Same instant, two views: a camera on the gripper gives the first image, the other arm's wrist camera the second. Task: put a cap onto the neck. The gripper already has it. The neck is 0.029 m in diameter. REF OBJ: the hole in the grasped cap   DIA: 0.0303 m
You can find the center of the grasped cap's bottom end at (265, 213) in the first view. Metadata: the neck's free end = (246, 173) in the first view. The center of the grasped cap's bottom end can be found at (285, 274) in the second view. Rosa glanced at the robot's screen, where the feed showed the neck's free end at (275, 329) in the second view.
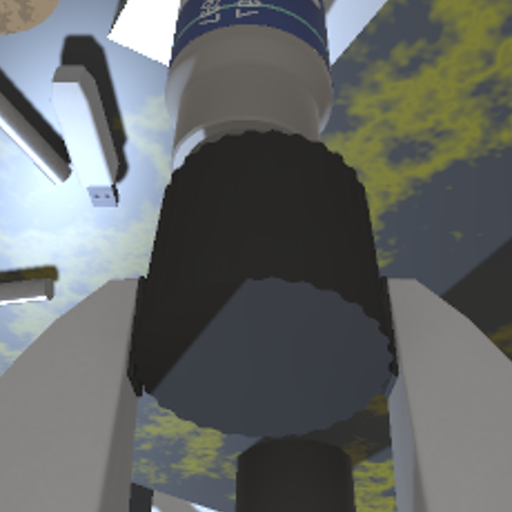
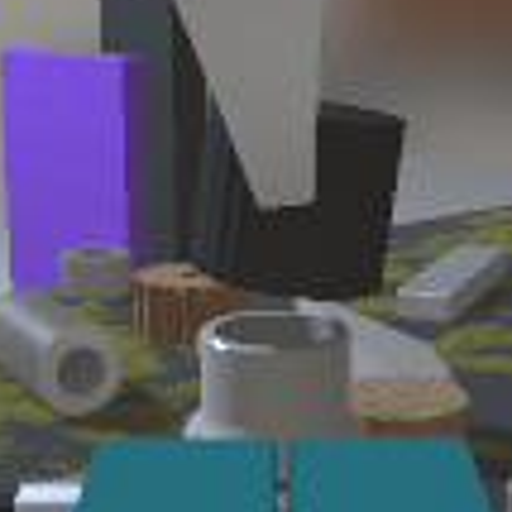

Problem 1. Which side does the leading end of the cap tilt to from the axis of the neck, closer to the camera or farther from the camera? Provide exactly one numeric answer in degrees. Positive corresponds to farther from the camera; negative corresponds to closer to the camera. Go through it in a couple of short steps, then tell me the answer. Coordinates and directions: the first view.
Leading end at (265, 213)
30 mm back along its center line: (262, 356)
If it were straight, that would be at (263, 372)
The difference has a component of 14.3 px closer to the camera
At about 3.42 px/mm, that's 14.3 / 3.42 = 4.2 mm
Its rear end leans asin(4.2 / 30) = 8° that way, so its leading end points farther from the camera
So: 8
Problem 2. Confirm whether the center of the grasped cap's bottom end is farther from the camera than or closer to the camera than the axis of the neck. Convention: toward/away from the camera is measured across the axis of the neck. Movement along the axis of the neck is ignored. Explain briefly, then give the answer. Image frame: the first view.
The first view: leading end at (265, 213), neck at (246, 173)
The second view: leading end at (285, 274), neck at (275, 329)
Let g be the gap along the axis, d the offset away from the first view's camera, and s the offset to the right in the first view
s ≈ 3.6 mm
In the first view it looks 6.8 mm out along the axis: 0.73 g + 0.68 d - 0.01 s = 6.8
In the second view it looks 2.0 mm across the axis (right is positive): -1.0 d - 0.08 s = 2.0
Solving: g = 11.5 mm, d = -2.3 mm
So: Closer
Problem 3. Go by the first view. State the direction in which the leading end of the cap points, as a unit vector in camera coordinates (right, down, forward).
[0.02, -0.60, 0.80]
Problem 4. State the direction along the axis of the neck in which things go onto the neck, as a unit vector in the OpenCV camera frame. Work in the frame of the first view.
[0.01, -0.70, 0.71]
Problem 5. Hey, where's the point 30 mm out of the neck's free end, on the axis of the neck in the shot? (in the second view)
(273, 174)
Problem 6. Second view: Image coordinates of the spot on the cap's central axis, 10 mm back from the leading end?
(292, 222)
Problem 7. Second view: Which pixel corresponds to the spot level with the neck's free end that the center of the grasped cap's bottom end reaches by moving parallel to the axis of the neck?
(285, 334)
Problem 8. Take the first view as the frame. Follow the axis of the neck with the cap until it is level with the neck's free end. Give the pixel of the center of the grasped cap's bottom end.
(265, 166)
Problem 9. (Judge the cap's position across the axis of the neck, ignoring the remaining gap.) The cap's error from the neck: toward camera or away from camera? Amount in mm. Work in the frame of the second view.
Toward camera, 3.7 mm.
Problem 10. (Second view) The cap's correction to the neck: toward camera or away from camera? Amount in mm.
Away from camera, 3.7 mm.
